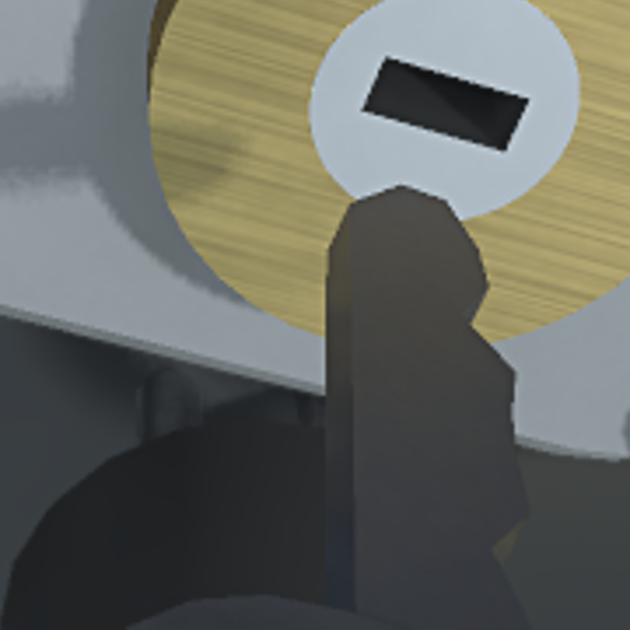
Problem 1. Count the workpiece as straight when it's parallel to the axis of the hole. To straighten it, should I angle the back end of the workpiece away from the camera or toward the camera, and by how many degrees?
Away from the camera, 3 degrees
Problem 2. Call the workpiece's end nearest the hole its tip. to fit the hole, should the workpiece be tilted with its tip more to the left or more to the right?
left
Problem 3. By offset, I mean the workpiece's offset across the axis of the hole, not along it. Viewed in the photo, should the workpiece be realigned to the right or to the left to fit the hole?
Right
